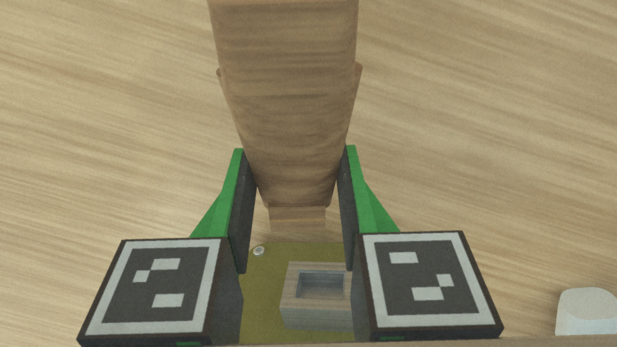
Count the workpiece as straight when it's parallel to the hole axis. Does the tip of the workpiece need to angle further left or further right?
Further right
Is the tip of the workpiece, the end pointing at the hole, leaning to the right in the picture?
No
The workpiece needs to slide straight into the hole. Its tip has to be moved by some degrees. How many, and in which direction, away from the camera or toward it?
5.5 degrees, toward the camera.
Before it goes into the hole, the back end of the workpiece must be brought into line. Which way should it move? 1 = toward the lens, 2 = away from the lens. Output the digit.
2
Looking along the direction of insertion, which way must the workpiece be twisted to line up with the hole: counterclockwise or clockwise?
clockwise
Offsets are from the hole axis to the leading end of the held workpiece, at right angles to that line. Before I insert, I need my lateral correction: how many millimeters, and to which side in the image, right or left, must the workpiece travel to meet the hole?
2.8 mm, right
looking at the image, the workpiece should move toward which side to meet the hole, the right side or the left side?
the right side
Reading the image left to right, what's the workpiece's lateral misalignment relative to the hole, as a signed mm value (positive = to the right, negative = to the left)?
-2.8 mm
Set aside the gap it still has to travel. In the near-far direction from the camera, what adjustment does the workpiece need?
Move it farther from the camera.
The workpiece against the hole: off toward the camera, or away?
toward the camera
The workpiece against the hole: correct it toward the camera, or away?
away
